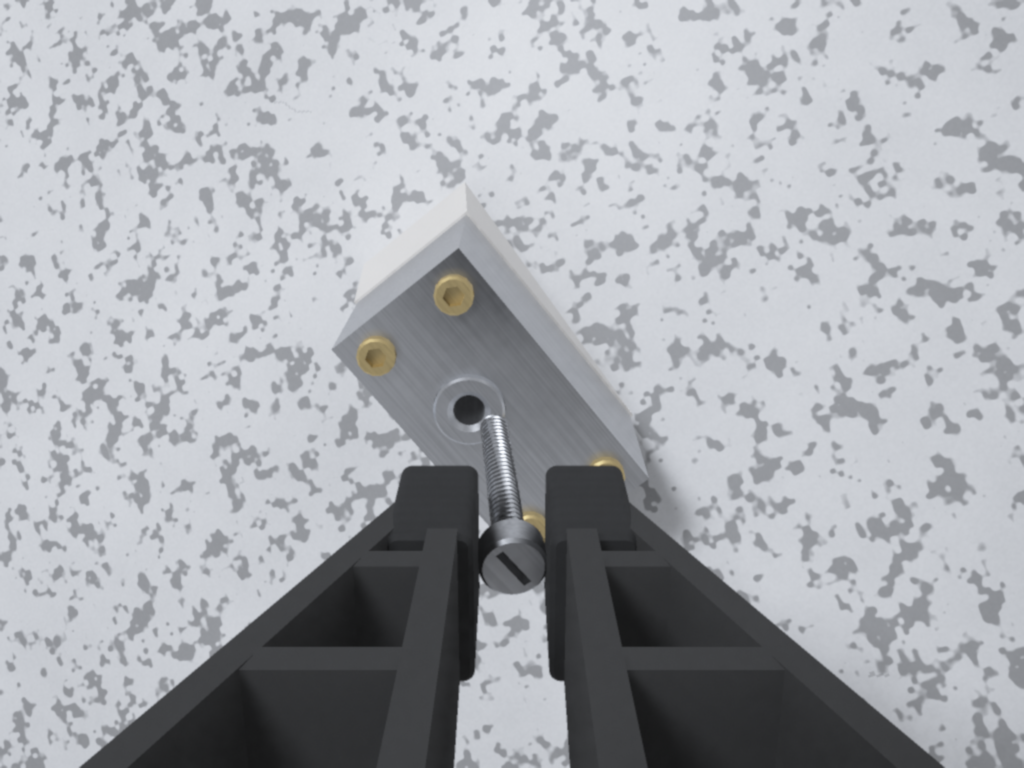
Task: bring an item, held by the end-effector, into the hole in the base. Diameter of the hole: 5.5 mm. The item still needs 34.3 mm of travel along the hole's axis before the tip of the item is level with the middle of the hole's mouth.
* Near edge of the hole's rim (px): (470, 396)
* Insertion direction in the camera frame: [0.00, -0.32, 0.95]
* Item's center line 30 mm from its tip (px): (511, 554)
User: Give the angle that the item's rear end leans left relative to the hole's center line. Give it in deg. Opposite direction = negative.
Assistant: -5.2
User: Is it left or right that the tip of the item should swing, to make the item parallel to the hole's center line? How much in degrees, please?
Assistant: Right, 5.2°
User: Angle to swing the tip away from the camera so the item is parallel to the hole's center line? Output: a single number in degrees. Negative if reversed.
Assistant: +6.7
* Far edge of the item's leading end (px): (492, 438)
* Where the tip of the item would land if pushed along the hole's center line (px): (497, 352)
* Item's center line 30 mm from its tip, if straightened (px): (489, 525)
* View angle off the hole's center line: 20.6°
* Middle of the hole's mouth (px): (468, 412)
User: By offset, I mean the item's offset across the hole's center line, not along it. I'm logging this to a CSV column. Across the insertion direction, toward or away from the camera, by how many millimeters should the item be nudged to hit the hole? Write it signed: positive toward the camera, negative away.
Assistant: -11.1
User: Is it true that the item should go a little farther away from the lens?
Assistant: Yes
